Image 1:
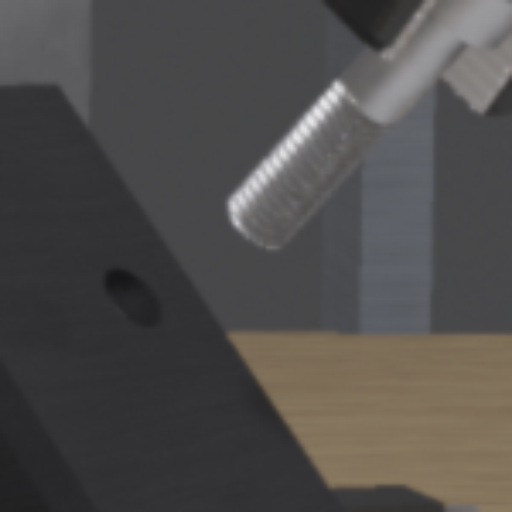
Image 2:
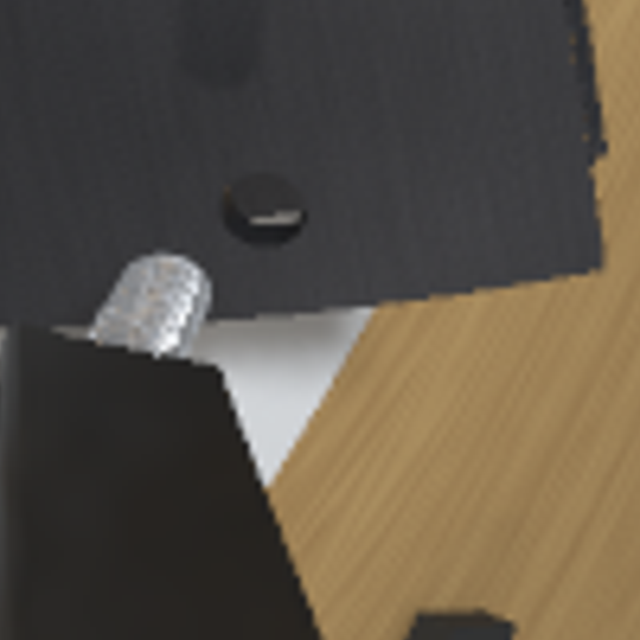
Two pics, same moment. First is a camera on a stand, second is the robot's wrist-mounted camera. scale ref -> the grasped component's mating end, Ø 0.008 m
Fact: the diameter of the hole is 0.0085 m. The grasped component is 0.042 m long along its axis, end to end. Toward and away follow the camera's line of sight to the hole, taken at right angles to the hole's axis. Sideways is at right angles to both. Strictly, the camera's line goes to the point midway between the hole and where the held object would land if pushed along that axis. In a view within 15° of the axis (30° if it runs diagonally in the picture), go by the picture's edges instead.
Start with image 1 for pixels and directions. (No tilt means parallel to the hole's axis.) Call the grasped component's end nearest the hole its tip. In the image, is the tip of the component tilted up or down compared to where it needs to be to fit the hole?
down
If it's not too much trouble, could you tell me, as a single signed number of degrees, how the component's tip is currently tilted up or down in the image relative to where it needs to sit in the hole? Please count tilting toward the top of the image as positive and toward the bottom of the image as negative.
-3°
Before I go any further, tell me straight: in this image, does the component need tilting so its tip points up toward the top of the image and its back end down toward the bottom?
Yes
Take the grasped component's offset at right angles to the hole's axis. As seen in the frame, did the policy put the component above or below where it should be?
Below
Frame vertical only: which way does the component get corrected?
Toward the top
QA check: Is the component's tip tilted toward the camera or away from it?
The tip is tilted 3° away from the camera.
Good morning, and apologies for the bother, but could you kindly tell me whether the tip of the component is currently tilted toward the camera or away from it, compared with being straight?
Away
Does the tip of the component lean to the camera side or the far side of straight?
It leans to the far side, by 3°.
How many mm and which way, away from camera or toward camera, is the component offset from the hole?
3.7 mm toward the camera.
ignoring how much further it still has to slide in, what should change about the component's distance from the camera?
make it farther
